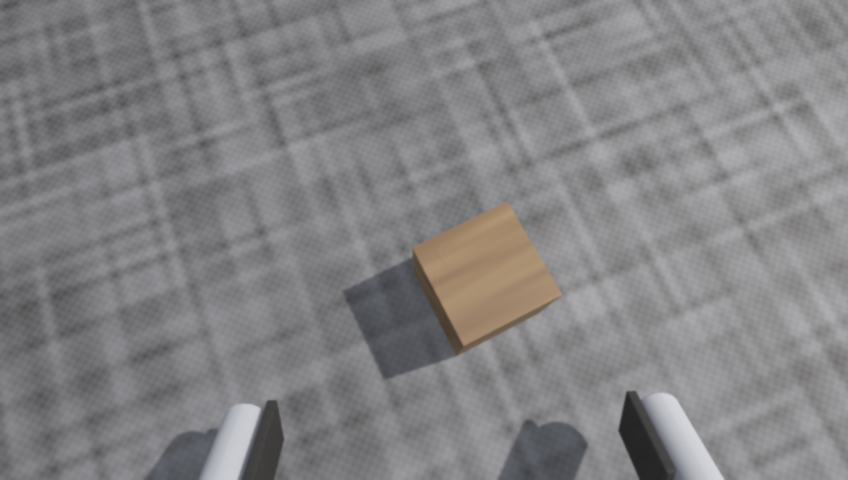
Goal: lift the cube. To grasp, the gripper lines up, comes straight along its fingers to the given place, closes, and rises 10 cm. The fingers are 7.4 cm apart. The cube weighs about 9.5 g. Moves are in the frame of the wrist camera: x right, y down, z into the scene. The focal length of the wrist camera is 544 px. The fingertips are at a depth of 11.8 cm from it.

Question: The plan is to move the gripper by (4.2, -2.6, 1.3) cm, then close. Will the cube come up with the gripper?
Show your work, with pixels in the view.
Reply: Open fingertips: (470, 294) and (776, 287)
Their height above the table: 1.7 cm
Way in: a finger hits the cube at (463, 345).
Answer: No

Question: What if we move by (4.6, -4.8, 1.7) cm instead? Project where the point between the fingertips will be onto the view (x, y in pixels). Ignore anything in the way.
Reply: (632, 200)
